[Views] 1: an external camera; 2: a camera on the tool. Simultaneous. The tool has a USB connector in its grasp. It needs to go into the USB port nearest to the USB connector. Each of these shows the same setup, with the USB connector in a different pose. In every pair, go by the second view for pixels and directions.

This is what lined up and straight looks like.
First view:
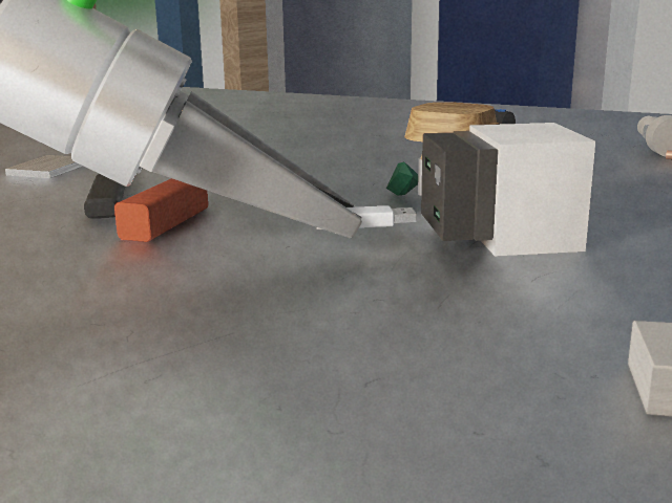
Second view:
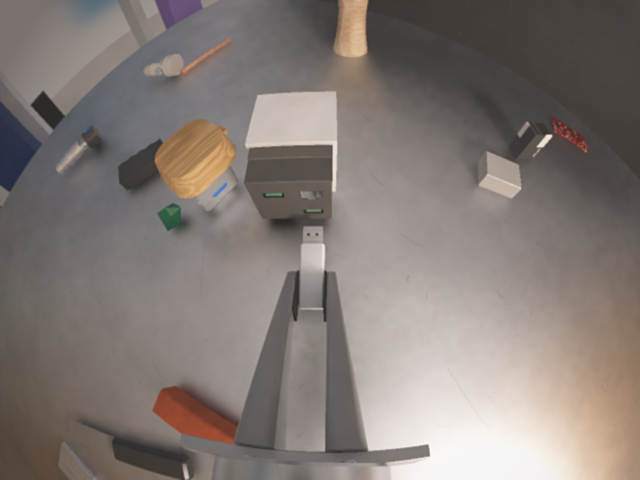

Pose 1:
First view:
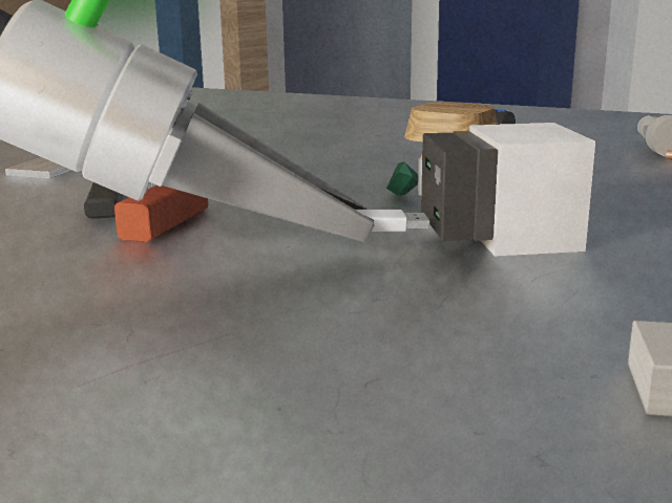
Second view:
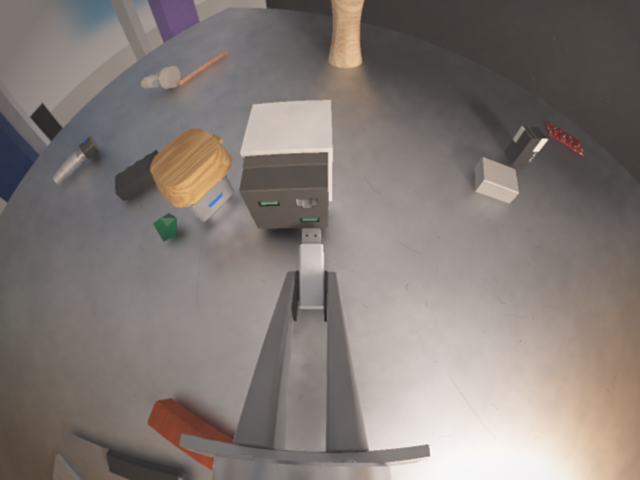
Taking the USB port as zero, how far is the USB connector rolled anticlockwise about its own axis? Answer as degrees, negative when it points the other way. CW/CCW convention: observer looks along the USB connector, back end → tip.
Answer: -4

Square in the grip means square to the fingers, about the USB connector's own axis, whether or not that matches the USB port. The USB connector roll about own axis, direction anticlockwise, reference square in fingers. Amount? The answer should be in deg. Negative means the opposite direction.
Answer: -4

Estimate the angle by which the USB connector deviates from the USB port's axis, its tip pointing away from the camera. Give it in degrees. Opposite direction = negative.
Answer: 3

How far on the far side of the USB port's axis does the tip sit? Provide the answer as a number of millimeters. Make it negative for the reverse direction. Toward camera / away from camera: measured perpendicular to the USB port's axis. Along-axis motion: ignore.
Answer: 3.2

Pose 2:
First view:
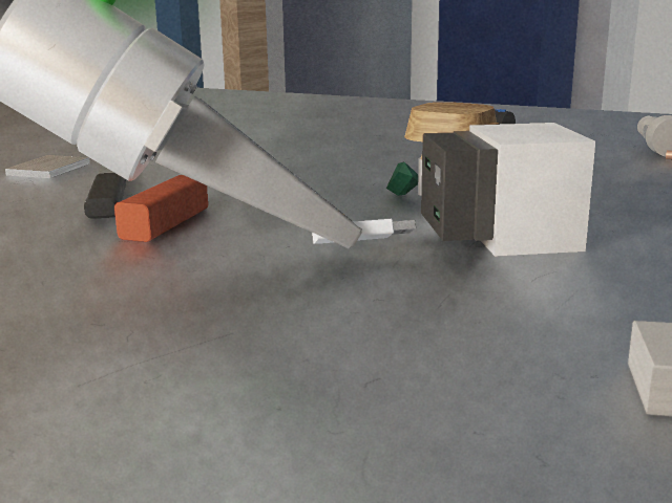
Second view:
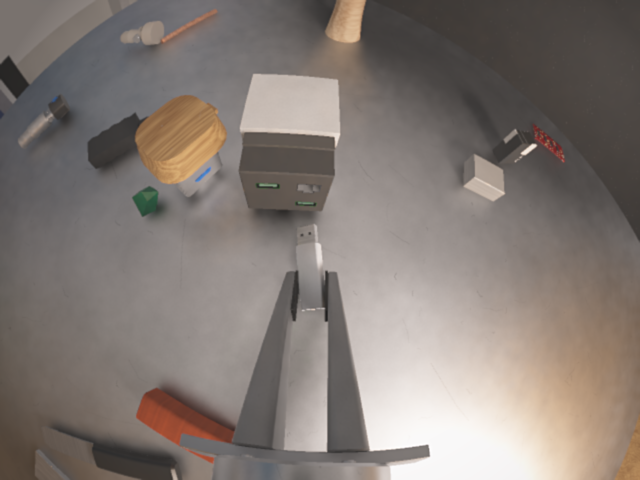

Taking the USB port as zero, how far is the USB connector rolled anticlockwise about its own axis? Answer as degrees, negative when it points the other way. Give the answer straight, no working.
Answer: 29

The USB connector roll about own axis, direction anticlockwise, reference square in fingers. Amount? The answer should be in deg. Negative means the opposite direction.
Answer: 19

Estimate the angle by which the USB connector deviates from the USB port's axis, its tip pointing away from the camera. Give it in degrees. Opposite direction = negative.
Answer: -1

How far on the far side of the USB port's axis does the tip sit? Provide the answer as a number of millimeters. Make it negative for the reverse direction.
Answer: 5.9

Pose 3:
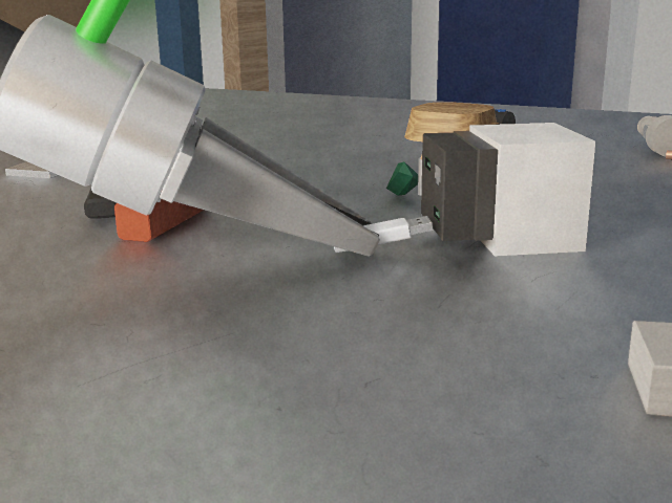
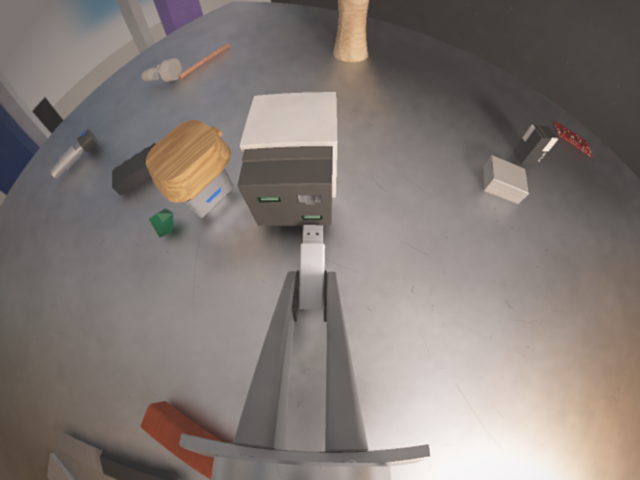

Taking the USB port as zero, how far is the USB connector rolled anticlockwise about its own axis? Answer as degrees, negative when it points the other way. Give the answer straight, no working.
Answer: 0

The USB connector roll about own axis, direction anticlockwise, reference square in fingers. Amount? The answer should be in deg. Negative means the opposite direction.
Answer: 0

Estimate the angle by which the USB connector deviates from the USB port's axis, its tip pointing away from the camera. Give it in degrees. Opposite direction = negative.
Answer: -9

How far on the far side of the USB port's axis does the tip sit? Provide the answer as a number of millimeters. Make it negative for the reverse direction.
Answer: 4.6

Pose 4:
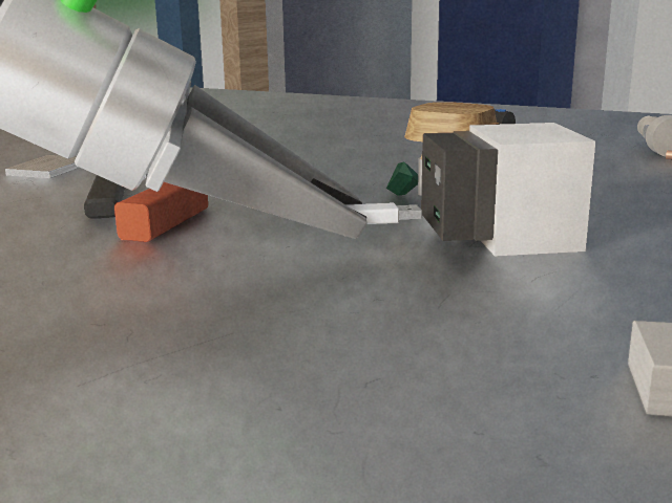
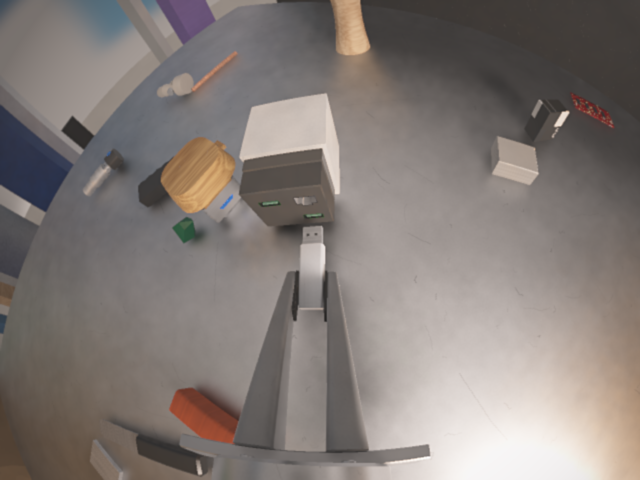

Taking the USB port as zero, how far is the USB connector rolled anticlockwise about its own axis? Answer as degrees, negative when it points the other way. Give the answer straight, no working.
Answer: 1

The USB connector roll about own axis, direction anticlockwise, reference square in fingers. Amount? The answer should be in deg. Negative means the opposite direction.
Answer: 11

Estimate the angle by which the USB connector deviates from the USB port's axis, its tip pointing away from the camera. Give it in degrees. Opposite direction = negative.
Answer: 0

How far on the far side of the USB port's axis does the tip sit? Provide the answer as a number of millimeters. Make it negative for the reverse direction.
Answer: -1.6
